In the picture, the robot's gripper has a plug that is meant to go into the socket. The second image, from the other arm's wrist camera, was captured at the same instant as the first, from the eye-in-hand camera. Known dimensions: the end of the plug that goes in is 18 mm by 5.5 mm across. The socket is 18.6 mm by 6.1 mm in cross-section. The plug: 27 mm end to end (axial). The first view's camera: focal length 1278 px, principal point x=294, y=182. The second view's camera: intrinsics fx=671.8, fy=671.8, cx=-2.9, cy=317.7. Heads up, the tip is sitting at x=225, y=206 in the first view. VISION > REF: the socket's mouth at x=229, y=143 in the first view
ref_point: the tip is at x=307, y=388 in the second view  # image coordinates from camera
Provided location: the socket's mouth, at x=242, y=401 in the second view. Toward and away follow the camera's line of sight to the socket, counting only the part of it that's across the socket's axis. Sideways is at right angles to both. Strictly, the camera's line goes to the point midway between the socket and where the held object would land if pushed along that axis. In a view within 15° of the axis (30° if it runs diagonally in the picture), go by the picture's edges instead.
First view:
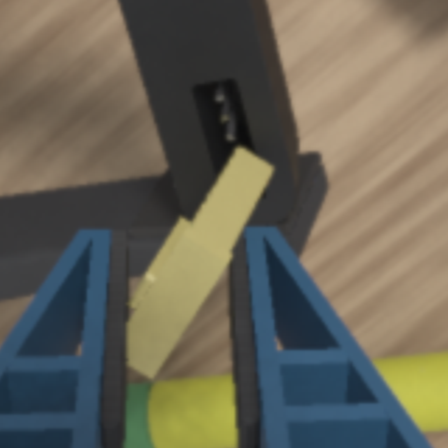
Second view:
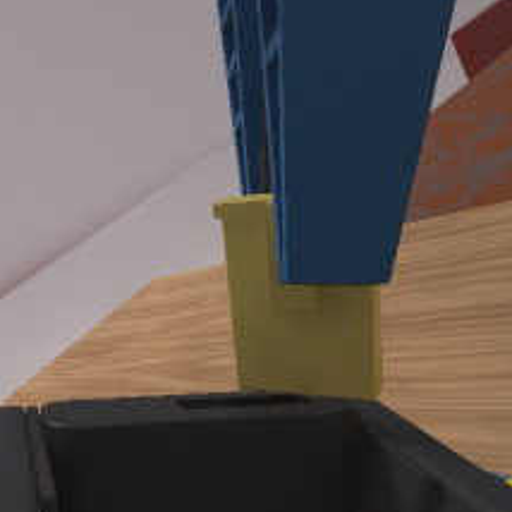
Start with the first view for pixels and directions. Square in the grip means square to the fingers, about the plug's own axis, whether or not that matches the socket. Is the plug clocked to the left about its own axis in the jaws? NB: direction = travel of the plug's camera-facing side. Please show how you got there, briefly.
Across its tip, its midline runs from x=207, y=195 to x=242, y=217
Square in the fingers, that would run from x=205, y=204 to x=245, y=208
So it's rolled about 28° to the right
Answer: no
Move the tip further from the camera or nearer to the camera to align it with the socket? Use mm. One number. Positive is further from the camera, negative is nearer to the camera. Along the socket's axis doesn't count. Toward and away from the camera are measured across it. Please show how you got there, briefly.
The first view: tip at x=225, y=206, socket at x=229, y=143
The second view: tip at x=307, y=388, socket at x=242, y=401
Let g be the gap along the axis, d the offset away from the first view's camera, and s the offset to the right in the first view
s ≈ 0.4 mm
In the first view it looks 8.5 mm out along the axis: 0.5 g + 0.87 d = 8.5
In the second view it looks 2.1 mm out along the axis: 0.98 g + 0.01 d + 0.21 s = 2.1
Solving: g = 2.0 mm, d = 8.6 mm
Answer: -8.6
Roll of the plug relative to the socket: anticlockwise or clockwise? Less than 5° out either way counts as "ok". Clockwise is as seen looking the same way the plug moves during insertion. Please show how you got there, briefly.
Across its tip, its midline runs from x=207, y=195 to x=242, y=217
Matched to the socket, that would run from x=205, y=208 to x=244, y=204
So it's rolled about 41° clockwise
Answer: clockwise
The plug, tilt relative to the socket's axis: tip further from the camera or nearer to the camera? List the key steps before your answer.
Tip at x=225, y=206
20 mm back along its center line: x=183, y=279
If it were straight, that would be at x=214, y=295
The difference has a component of 10.1 px nearer to the camera
At about 6.72 px/mm, that's 10.1 / 6.72 = 1.5 mm
Its tail end leans asin(1.5 / 20) = 4° that way, so its tip points further from the camera
Answer: further
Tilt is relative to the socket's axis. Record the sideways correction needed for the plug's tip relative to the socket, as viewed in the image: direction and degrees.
Left, 11°
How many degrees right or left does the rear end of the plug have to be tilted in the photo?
11° right.
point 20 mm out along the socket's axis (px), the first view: x=219, y=226
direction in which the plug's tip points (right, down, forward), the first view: [0.20, -0.42, 0.88]
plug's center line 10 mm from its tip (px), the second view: x=302, y=319
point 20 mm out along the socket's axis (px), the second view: x=240, y=261
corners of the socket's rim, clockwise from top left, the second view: x=171, y=400, x=296, y=394, x=316, y=402, x=184, y=409
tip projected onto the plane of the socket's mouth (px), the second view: x=307, y=402
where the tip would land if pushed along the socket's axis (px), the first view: x=226, y=198
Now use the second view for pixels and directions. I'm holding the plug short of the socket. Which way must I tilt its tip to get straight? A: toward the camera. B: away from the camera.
A
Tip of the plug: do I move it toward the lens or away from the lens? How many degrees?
Toward the lens, 12°
